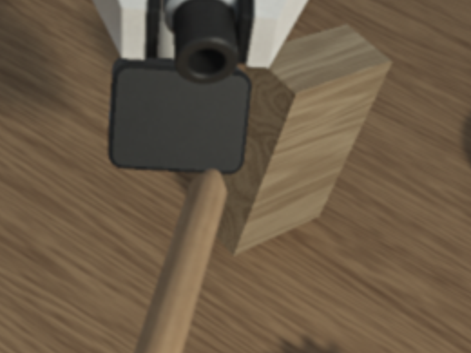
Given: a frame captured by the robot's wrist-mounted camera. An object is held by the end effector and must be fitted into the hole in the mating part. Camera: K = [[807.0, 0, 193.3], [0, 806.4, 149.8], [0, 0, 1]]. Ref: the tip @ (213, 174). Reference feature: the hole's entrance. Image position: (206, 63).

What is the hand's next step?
Swing the object's back end 16.0 degrees right and 8.7 degrees to the far side, pivoting on its tip. Shift the object 0.8 mm right and 1.4 mm to the far side. Then push it straight in.

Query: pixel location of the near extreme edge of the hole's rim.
(205, 49)

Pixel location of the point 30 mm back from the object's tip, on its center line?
(164, 331)

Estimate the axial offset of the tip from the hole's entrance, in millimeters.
26.3 mm

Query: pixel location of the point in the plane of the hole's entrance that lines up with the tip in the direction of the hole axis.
(201, 58)

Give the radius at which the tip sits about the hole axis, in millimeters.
1.6 mm

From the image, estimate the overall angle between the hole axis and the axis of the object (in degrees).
18.2 degrees
